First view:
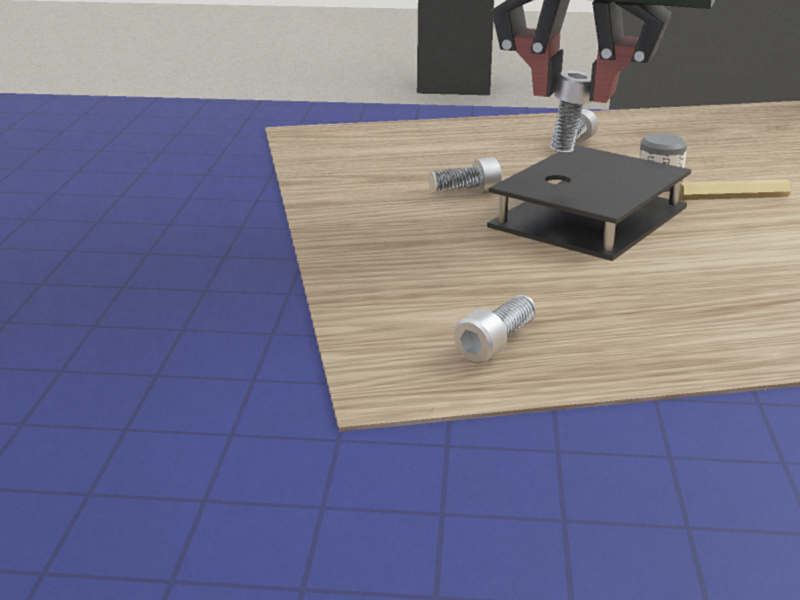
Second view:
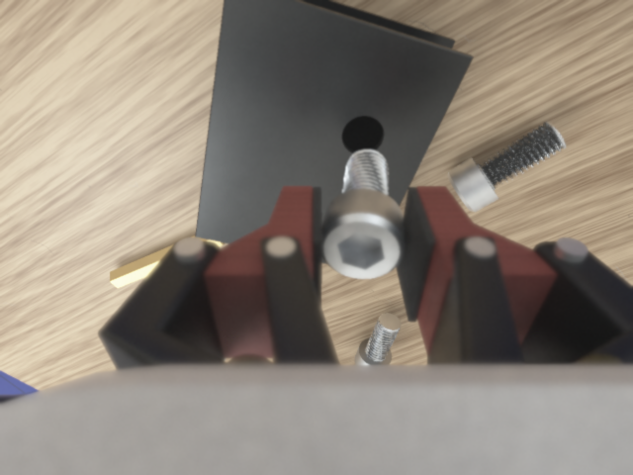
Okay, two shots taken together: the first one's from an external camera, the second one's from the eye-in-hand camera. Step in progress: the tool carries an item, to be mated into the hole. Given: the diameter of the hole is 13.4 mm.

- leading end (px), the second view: [367, 166]
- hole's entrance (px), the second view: [362, 136]
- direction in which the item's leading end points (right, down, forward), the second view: [0.14, -0.61, 0.78]
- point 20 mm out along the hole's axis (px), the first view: [560, 141]
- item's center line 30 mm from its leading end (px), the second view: [362, 230]
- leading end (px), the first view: [561, 148]
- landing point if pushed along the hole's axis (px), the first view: [559, 178]
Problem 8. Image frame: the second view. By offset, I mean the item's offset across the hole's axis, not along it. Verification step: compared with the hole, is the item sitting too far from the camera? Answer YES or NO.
YES
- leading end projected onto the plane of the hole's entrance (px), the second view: [362, 143]
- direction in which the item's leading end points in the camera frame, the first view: [-0.13, 0.87, 0.48]
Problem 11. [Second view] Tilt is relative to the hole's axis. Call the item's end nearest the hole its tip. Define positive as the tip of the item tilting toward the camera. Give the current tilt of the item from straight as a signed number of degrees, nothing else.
-2
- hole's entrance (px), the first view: [558, 179]
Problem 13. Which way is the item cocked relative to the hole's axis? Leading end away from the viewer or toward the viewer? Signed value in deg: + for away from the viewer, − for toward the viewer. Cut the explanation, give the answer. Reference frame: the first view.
2
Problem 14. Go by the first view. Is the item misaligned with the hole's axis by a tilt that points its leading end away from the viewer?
yes
